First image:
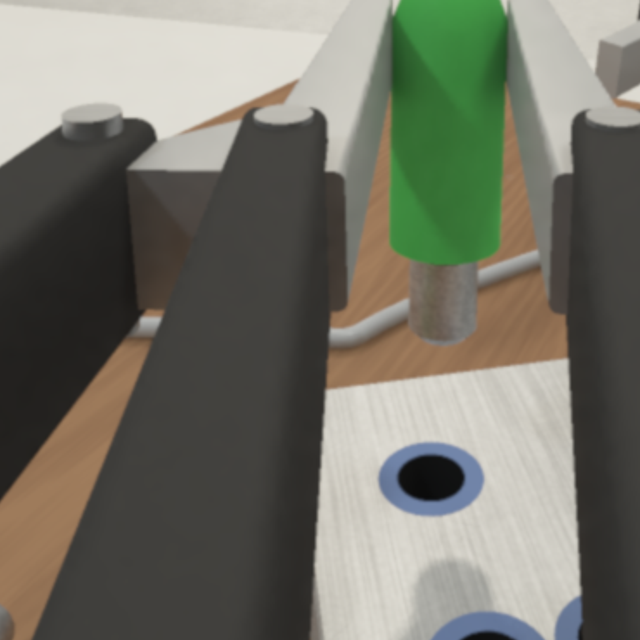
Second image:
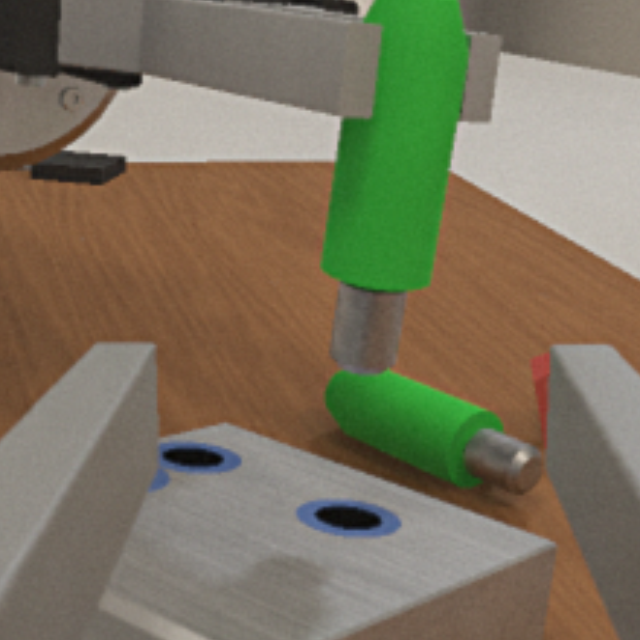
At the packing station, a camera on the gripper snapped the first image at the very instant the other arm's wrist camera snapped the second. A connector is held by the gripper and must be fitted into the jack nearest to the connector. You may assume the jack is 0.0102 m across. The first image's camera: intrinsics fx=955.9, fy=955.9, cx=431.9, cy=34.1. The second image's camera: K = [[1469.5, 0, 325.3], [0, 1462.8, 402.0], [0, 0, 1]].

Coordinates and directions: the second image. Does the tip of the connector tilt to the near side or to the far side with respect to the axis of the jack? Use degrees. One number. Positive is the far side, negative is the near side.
4
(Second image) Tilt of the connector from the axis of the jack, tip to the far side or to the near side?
Far side
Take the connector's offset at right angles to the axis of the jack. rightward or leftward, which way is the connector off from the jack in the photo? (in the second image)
leftward
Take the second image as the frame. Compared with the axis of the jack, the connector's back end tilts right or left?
Right
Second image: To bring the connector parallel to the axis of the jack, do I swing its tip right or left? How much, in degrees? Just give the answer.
Right, 2°
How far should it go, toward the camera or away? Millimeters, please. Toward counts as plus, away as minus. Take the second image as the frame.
-1 mm
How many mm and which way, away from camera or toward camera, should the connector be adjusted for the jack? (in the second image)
1 mm away from the camera.
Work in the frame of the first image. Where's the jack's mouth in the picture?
(431, 477)
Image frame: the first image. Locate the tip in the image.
(442, 333)
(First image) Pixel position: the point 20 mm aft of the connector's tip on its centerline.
(445, 201)
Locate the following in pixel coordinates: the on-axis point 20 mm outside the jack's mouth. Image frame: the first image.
(431, 359)
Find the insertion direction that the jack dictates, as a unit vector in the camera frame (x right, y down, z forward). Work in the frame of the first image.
[0.00, 0.97, 0.25]
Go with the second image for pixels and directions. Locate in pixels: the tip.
(361, 367)
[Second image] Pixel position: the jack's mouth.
(348, 517)
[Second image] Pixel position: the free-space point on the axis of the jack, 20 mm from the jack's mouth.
(363, 390)
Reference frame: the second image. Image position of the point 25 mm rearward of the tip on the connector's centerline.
(387, 197)
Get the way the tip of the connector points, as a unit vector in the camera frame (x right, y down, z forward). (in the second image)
[-0.14, 0.93, 0.34]
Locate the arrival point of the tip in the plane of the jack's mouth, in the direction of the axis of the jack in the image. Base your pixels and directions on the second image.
(342, 520)
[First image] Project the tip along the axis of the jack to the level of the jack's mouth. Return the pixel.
(441, 474)
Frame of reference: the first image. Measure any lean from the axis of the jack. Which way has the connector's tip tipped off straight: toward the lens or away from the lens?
Toward the lens, by 4°.
